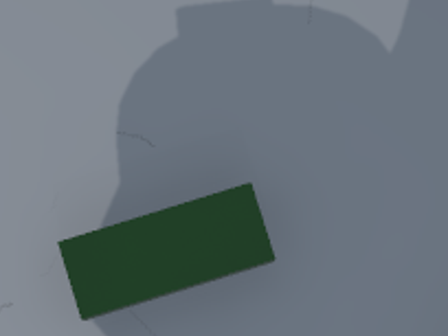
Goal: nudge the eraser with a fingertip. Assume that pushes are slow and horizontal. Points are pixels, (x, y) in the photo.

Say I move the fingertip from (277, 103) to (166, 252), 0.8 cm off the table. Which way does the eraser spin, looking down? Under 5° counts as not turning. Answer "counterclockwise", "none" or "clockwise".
clockwise
